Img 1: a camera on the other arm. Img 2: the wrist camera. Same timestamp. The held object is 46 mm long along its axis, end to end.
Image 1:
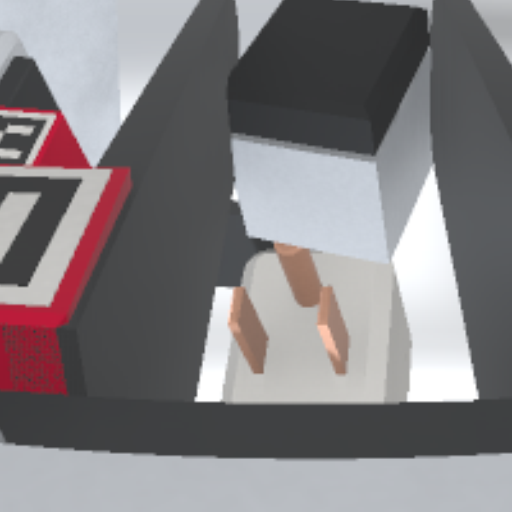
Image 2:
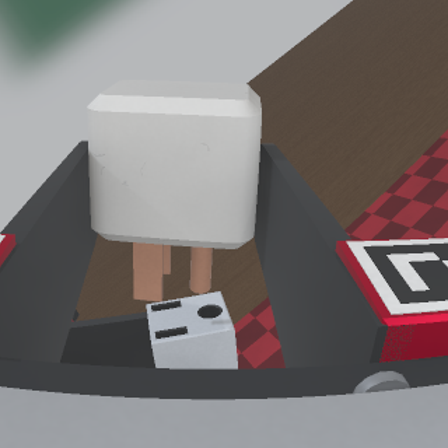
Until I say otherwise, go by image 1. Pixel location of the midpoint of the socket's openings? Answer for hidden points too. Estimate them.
(346, 194)

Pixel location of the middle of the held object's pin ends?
(283, 273)

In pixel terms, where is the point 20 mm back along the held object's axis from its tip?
(310, 340)

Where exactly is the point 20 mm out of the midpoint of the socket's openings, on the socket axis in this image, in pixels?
(362, 293)

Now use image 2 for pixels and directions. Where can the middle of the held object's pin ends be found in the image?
(174, 287)

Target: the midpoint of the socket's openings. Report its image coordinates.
(187, 315)

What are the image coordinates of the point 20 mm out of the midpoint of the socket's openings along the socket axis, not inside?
(178, 249)

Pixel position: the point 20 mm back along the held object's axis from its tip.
(176, 208)

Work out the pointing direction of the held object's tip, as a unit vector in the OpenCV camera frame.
[0.00, 0.97, 0.26]

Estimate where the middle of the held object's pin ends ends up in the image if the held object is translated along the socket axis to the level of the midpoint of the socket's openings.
(183, 340)

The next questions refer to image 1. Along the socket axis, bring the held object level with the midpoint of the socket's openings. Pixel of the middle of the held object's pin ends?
(264, 194)

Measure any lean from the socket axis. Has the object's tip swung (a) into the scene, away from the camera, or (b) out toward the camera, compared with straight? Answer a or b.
b

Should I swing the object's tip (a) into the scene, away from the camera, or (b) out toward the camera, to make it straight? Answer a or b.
a

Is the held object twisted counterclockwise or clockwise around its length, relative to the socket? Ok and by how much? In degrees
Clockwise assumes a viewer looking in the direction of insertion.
clockwise, 14°

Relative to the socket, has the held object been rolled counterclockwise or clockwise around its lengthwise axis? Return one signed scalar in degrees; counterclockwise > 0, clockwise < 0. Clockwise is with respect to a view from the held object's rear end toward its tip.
-14

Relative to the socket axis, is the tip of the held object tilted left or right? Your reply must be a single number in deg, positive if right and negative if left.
-4

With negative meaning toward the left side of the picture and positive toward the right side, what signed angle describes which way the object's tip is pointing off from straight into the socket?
-4°

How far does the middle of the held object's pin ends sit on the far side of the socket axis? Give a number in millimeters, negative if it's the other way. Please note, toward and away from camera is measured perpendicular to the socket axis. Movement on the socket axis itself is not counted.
3.0

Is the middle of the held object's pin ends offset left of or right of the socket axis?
left

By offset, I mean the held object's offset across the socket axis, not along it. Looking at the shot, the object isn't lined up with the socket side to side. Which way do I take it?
Right

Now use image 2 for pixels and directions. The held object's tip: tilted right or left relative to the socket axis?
left

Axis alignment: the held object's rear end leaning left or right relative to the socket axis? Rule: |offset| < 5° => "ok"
right
